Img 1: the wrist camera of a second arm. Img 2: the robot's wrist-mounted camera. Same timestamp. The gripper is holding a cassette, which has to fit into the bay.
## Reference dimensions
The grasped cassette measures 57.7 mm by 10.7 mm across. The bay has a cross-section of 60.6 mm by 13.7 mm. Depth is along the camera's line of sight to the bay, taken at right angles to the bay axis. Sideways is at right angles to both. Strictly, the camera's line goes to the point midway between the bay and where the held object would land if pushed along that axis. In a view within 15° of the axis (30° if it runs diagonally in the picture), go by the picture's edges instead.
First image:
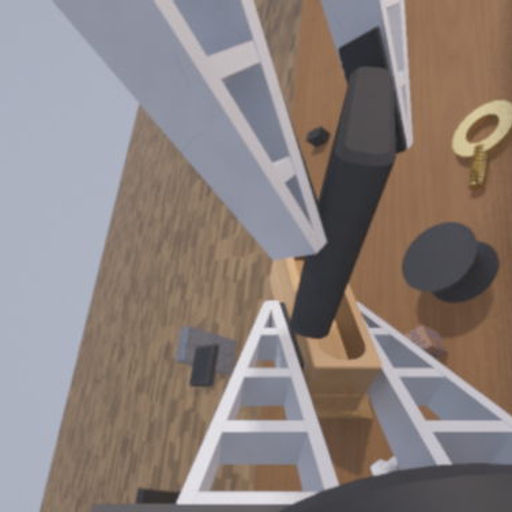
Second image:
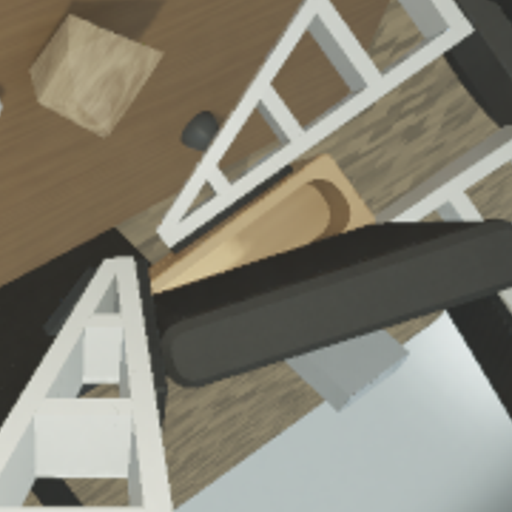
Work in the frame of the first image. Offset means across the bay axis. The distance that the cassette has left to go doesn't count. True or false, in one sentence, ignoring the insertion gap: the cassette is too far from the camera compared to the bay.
False, it is not too far from the camera.

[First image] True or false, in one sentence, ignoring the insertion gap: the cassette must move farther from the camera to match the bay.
True, it must move farther from the camera.

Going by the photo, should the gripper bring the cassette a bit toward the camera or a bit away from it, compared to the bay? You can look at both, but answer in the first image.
A bit away from the camera, 4 mm.

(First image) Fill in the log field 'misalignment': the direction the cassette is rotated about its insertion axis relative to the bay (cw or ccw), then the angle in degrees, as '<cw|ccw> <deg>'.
cw 19

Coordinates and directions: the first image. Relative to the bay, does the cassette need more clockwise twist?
No.

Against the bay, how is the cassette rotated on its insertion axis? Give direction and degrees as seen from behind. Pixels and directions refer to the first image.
Clockwise 19°

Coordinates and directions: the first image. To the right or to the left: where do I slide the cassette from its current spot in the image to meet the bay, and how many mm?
To the right, 2 mm

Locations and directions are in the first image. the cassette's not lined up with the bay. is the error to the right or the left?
to the left

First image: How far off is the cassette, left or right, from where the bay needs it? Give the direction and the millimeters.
2 mm left

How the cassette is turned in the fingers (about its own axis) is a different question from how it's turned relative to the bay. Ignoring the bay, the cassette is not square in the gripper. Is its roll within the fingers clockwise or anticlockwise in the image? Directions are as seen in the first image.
Anticlockwise

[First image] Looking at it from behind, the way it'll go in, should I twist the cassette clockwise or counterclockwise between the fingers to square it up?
clockwise

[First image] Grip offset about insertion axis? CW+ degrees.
-18°
